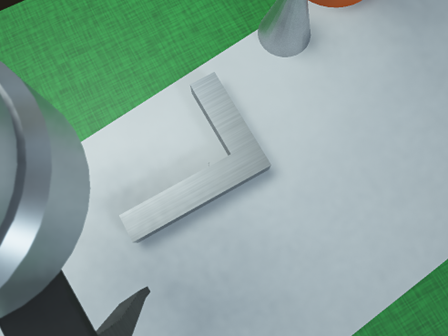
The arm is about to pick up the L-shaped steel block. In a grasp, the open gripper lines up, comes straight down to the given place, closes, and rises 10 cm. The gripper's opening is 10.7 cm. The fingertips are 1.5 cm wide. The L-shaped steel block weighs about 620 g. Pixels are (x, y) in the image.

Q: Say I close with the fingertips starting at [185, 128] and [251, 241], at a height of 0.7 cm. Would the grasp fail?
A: No
